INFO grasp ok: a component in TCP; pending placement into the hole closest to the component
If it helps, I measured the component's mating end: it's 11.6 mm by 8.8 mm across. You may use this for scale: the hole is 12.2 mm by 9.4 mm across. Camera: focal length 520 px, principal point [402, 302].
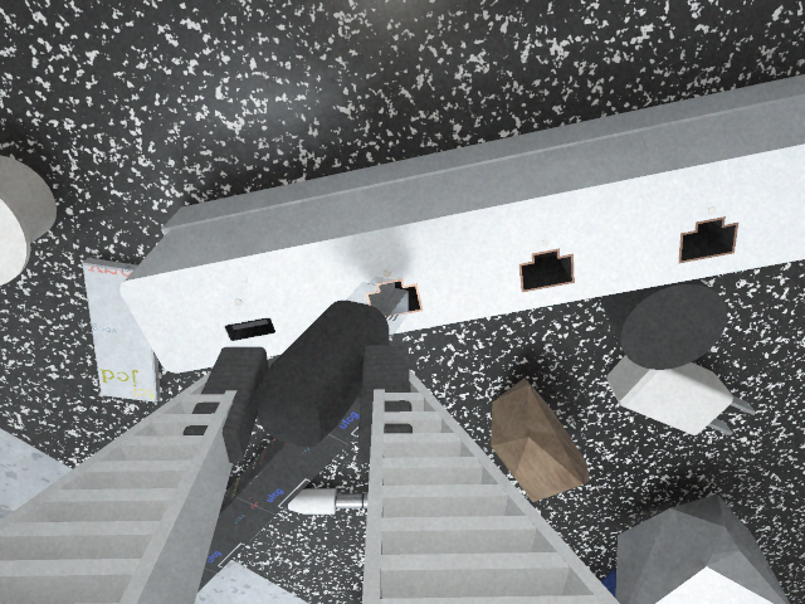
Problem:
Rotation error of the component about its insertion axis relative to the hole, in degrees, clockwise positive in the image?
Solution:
+12
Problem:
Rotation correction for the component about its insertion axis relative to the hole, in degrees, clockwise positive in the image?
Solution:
-12
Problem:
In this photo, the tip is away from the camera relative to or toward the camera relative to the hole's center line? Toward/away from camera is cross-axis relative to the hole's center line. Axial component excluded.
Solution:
Toward
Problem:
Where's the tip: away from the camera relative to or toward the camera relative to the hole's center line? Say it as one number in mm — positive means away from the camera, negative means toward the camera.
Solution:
-6.3
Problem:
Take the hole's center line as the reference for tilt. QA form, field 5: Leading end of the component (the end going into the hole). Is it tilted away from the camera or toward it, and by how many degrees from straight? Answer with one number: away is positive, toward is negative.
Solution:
2°
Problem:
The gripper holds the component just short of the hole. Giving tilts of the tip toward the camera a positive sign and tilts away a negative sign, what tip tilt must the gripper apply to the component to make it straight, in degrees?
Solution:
+2°
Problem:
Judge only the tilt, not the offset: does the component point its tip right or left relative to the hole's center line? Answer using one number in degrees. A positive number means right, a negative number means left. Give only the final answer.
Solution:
21
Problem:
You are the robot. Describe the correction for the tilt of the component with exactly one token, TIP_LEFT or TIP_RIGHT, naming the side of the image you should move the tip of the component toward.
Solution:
TIP_LEFT
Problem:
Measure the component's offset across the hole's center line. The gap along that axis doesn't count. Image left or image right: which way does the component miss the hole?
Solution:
Image left
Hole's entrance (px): [394, 302]
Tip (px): [385, 298]
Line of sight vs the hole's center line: 32°
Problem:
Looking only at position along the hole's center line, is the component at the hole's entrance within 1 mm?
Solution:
No
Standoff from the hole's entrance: 8.4 mm
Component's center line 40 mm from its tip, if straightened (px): [383, 418]
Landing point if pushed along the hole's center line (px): [385, 280]
